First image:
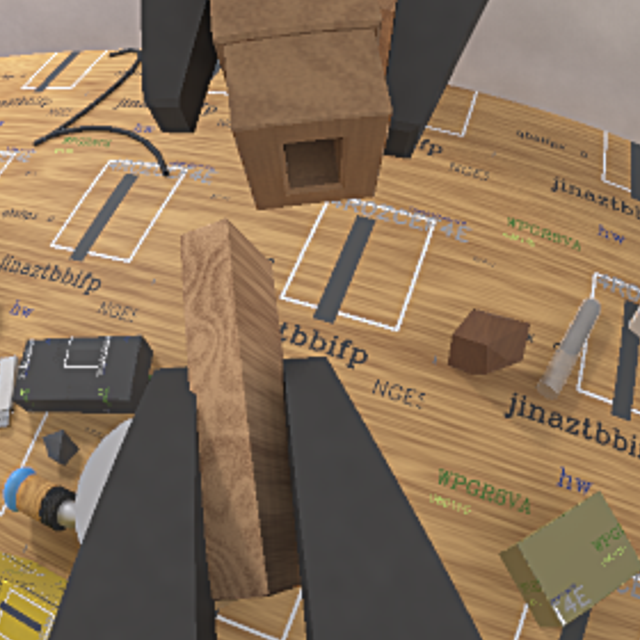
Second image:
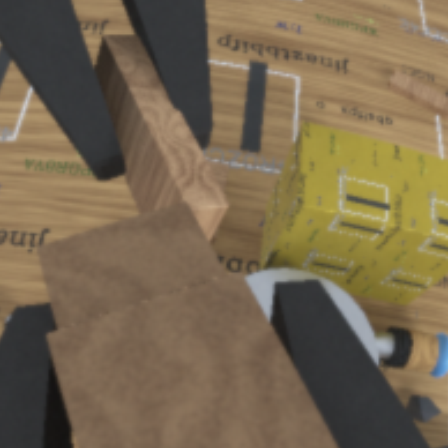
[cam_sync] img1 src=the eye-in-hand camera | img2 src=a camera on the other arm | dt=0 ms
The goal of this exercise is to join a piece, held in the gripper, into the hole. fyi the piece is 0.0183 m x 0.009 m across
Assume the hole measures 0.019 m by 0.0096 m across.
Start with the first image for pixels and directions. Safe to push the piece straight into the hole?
Not yet. Tilt the piece's tail end 12 deg to the far side, pivoting on its tip. Roll it 17 deg clockwise, as seen from its tail end. Move the piece 16.7 mm right and 5.1 mm to the near side. Then guide it straight in.
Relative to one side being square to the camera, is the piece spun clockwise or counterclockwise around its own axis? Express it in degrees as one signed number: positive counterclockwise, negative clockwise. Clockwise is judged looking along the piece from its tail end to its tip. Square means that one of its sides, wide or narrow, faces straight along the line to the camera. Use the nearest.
+25
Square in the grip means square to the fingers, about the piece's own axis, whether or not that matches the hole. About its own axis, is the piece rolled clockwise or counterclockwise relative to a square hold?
Counterclockwise
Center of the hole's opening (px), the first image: (314, 168)
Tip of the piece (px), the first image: (228, 247)
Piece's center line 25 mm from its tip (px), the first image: (241, 379)
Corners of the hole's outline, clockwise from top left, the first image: (283, 146), (343, 139), (340, 187), (290, 192)
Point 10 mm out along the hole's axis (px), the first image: (321, 219)
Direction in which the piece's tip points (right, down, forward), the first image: [-0.13, -0.98, 0.17]
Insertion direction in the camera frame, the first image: [-0.12, -0.99, -0.03]
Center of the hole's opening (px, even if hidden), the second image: (125, 290)
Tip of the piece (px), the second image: (195, 237)
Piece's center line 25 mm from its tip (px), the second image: (153, 150)
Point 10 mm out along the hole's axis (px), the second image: (111, 252)
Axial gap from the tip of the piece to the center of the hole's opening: 11.4 mm
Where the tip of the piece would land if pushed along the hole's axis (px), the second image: (216, 277)
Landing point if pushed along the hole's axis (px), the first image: (222, 191)
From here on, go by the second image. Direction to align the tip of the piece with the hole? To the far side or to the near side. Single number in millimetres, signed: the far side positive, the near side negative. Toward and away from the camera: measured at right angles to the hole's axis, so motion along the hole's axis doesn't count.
-7.6
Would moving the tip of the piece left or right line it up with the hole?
Left
